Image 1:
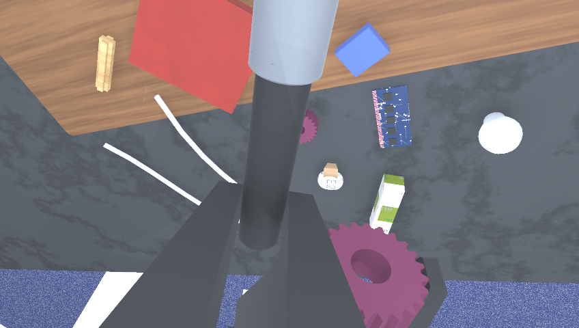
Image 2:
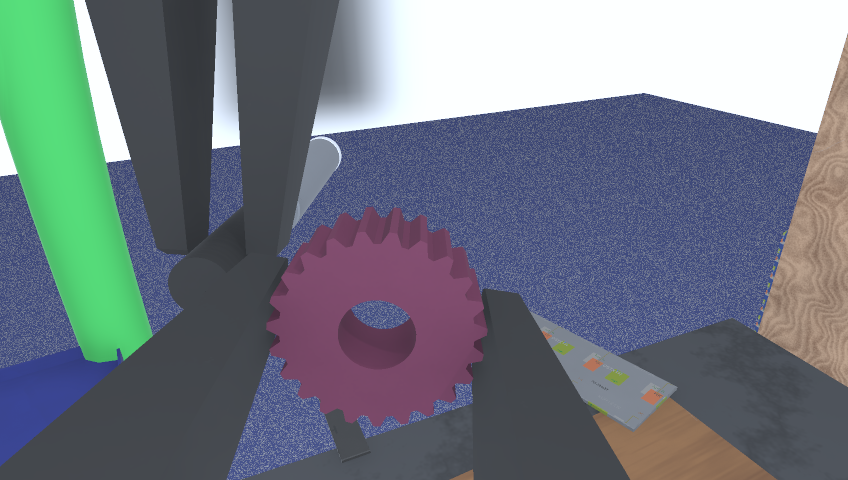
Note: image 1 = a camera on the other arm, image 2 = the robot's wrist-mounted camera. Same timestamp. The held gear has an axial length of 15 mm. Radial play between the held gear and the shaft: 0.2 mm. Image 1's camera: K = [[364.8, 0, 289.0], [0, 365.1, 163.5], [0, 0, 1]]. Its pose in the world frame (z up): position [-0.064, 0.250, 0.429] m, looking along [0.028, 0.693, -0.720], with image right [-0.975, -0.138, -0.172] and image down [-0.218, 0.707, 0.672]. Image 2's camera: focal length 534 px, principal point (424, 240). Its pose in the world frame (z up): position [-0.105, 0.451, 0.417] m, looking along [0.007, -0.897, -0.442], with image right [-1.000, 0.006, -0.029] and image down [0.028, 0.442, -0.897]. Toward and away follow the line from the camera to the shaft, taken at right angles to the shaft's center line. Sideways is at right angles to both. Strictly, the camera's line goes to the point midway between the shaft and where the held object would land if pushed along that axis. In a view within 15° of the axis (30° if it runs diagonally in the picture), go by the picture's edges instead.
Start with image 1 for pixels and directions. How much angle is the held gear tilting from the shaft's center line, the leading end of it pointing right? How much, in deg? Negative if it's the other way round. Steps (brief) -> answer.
Leading end at (371, 265)
10 mm back along its center line: (362, 282)
If it were straight, that would be at (362, 282)
The difference has a component of 0.0 px right
At about 2.88 px/mm, that's 0.0 / 2.88 = 0.0 mm
Its tail end leans asin(0.0 / 10) = 0° that way
=> 0
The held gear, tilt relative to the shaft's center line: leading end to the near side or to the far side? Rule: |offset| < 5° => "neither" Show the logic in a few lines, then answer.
Leading end at (371, 265)
10 mm back along its center line: (362, 282)
If it were straight, that would be at (362, 282)
The difference has a component of 0.0 px to the far side
At about 2.29 px/mm, that's 0.0 / 2.29 = 0.0 mm
Its tail end leans asin(0.0 / 10) = 0° that way
=> neither
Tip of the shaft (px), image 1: (258, 233)
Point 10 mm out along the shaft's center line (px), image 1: (255, 252)
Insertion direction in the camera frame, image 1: [0.16, -0.78, -0.61]
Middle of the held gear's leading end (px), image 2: (382, 298)
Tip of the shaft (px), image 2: (200, 287)
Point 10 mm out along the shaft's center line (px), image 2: (180, 308)
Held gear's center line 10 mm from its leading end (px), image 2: (379, 322)
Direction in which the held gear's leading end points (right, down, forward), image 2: [0.00, -0.34, 0.94]
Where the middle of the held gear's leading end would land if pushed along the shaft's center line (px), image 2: (384, 288)
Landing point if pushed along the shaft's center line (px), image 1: (375, 256)
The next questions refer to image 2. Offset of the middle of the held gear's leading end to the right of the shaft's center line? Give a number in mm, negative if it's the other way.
34.4
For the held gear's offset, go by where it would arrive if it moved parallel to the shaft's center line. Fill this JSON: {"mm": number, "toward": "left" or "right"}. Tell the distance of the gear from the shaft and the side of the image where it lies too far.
{"mm": 34.4, "toward": "right"}
